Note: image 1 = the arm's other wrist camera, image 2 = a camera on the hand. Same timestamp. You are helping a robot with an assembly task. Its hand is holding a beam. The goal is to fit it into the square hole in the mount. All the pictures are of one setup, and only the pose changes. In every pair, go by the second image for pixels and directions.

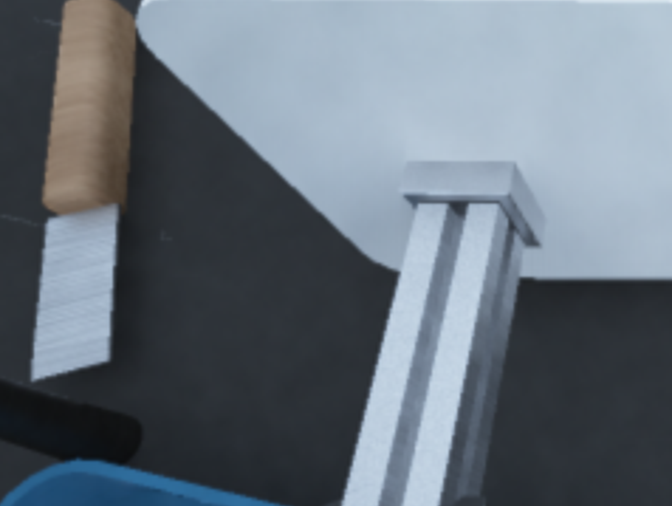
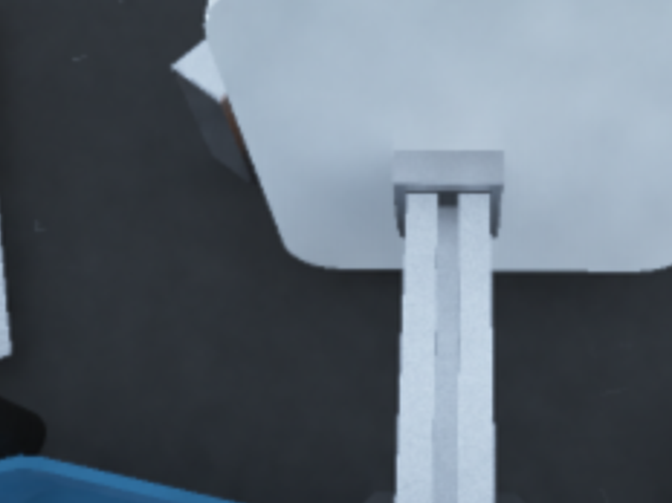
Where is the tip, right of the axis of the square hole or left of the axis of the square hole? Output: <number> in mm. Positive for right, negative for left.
0.0
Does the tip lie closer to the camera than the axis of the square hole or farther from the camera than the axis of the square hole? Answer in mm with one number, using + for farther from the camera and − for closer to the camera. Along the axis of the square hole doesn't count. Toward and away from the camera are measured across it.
0.0
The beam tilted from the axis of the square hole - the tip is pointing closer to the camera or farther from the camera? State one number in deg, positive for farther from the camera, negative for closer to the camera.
0
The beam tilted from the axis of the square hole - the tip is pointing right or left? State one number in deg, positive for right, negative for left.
0
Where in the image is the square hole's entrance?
(448, 212)
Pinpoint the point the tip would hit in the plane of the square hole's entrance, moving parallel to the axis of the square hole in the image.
(448, 212)
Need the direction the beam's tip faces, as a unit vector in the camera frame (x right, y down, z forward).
[0.01, -0.91, 0.41]

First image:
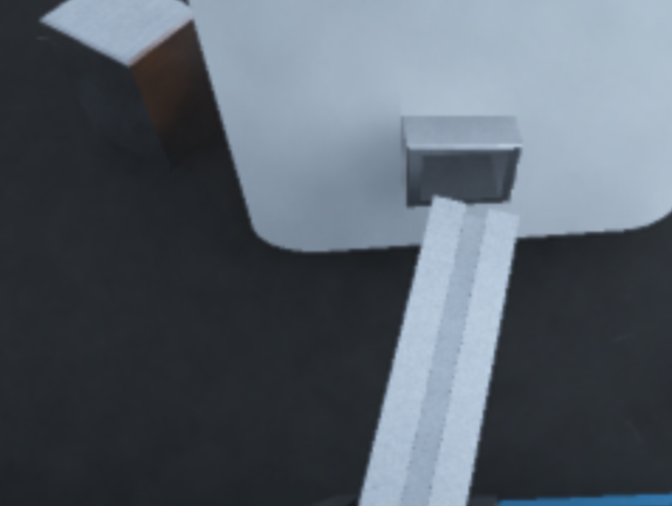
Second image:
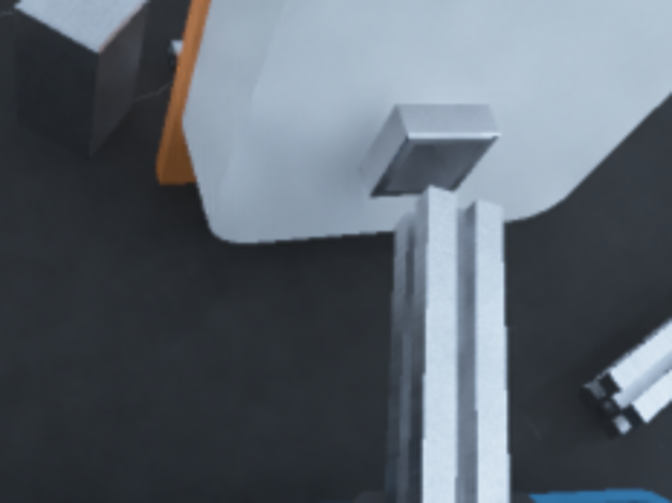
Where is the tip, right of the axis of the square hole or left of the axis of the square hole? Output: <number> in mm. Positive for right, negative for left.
-0.8
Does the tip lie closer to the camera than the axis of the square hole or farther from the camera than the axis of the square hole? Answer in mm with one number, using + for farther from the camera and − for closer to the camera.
1.4
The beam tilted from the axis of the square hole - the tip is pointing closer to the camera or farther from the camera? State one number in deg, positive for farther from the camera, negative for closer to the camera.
9
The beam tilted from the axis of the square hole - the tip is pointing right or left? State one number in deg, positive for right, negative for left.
18
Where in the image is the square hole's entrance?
(434, 167)
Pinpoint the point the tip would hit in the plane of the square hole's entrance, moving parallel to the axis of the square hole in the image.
(431, 172)
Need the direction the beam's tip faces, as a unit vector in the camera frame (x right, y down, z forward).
[0.01, -0.91, 0.41]

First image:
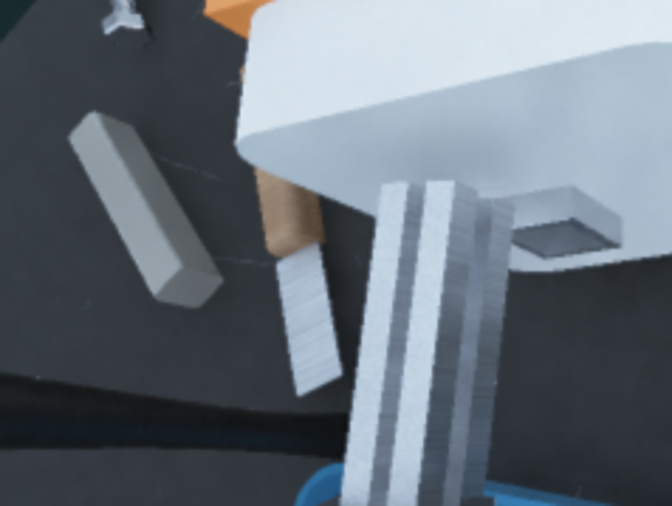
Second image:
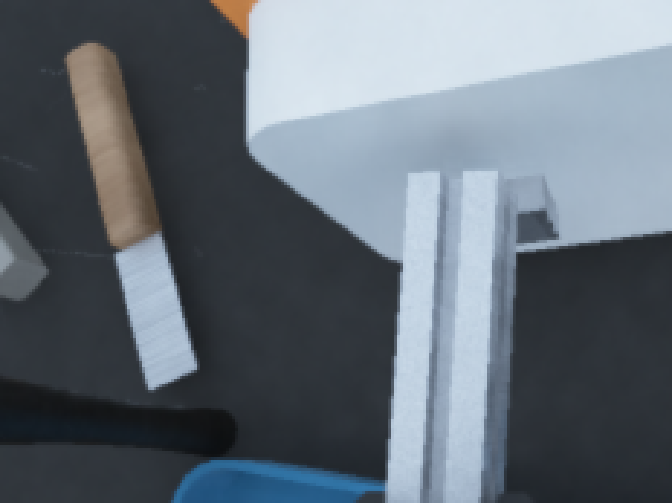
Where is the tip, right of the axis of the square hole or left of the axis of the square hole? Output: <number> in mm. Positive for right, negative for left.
-6.7
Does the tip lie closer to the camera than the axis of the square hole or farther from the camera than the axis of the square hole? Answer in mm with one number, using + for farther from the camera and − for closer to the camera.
-30.8
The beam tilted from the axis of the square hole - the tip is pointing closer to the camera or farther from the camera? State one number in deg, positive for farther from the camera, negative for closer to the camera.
-6
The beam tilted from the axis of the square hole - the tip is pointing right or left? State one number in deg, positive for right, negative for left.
7
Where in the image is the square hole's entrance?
(504, 231)
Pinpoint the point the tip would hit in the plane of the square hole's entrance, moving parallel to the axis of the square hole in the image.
(465, 175)
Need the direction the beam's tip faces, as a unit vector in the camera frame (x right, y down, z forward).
[0.06, -0.99, 0.12]
